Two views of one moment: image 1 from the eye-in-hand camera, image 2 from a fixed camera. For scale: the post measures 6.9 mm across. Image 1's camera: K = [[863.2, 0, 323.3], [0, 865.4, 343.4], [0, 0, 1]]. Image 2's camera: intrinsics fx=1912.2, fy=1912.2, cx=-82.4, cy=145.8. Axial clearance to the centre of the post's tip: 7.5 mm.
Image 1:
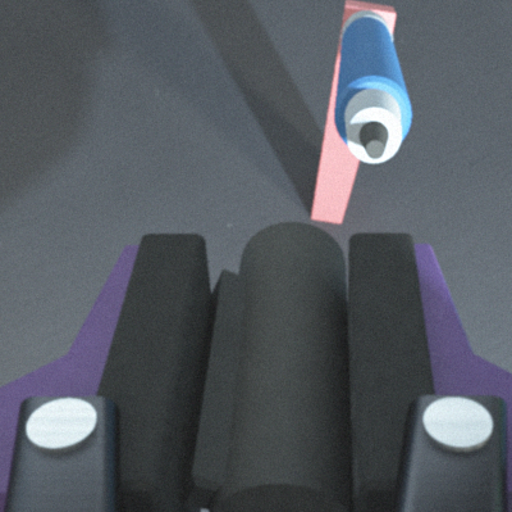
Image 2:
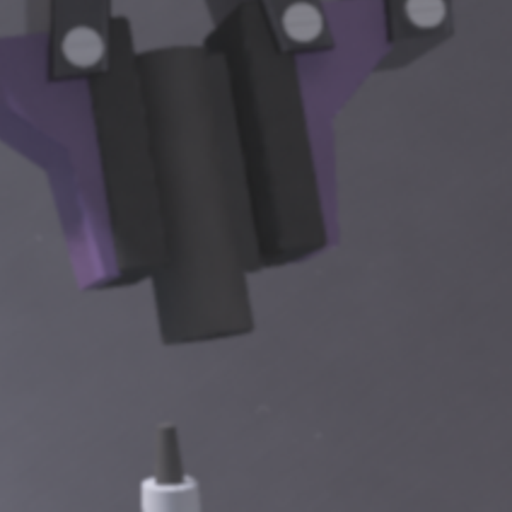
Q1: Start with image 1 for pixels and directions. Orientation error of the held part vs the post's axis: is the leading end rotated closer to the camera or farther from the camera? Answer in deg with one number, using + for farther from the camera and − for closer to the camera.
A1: -13.8
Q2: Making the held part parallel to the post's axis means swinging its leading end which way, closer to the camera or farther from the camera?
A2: Farther
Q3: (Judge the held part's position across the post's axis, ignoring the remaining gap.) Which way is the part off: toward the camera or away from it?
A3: Away from the camera, 10.8 mm.
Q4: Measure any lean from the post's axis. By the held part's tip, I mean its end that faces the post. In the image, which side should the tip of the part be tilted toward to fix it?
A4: Right
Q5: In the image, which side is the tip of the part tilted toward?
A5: Left
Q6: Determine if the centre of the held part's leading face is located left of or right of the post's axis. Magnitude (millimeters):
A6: 7.8 mm left
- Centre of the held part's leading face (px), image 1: (293, 265)
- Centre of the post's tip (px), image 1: (375, 150)
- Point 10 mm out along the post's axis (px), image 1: (377, 175)
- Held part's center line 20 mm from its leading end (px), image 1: (287, 398)
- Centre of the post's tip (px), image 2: (165, 425)
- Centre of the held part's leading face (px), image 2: (208, 338)
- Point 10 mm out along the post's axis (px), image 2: (159, 336)
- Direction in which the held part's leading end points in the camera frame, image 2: [0.14, 0.98, -0.17]
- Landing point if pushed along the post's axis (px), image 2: (212, 400)
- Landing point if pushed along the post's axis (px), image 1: (297, 240)
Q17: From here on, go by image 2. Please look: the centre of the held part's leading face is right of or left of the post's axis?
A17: Right
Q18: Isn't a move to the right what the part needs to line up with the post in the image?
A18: No
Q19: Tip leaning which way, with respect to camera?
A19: Toward the camera.
